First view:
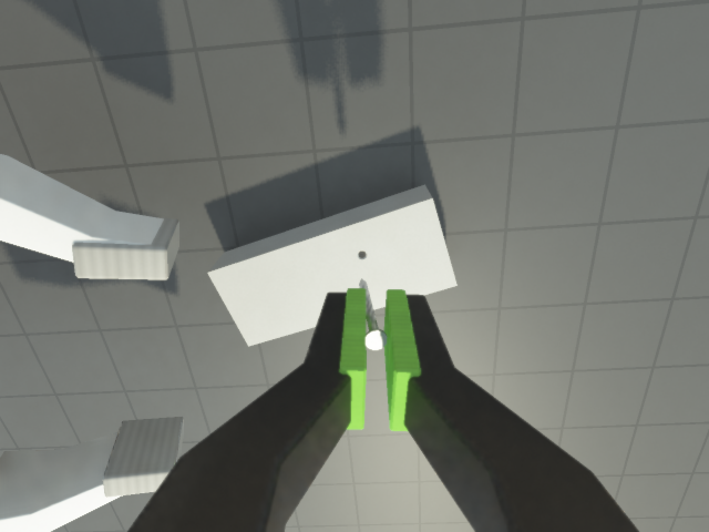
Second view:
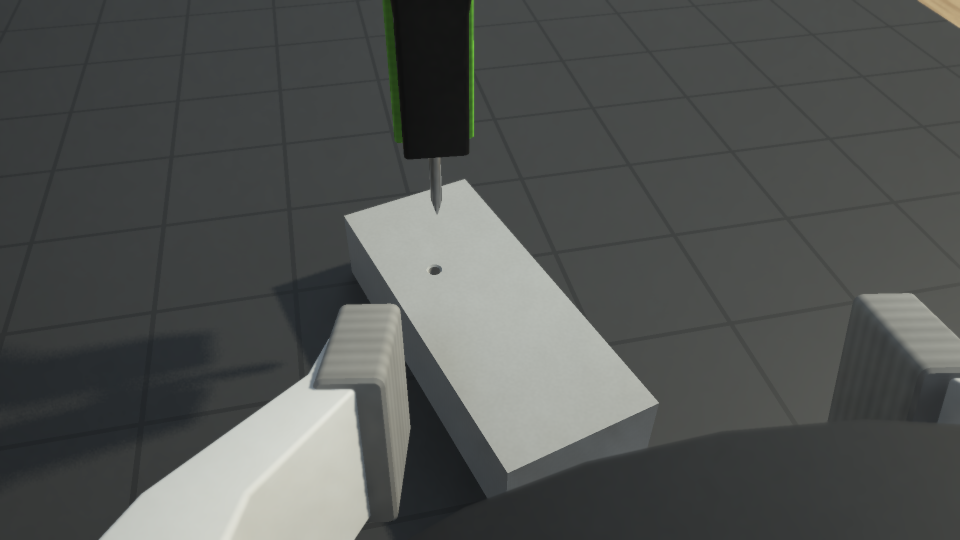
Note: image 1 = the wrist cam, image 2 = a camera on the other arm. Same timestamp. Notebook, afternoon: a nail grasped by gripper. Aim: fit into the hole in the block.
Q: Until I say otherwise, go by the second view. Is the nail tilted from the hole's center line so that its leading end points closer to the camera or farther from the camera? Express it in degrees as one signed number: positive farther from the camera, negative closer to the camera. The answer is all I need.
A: -7

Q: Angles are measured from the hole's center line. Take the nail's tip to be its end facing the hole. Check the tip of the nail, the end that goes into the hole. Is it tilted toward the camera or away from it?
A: Toward the camera

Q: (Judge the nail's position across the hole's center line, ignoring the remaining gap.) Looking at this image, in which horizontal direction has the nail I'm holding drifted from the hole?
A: To the right.

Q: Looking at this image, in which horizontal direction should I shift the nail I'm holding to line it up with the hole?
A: To the left.
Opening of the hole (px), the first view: [362, 254]
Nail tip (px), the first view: [361, 278]
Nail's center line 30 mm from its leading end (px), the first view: [375, 335]
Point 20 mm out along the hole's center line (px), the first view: [361, 281]
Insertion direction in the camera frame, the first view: [0.03, -0.42, 0.91]
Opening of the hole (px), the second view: [434, 269]
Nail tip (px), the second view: [437, 213]
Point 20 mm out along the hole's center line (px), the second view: [431, 198]
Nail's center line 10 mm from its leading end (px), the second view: [435, 172]
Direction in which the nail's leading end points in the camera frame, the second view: [0.01, 0.81, 0.59]
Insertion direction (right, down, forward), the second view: [-0.01, 0.74, 0.68]
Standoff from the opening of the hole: 16 mm
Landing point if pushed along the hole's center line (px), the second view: [439, 269]
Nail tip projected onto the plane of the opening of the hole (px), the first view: [362, 257]
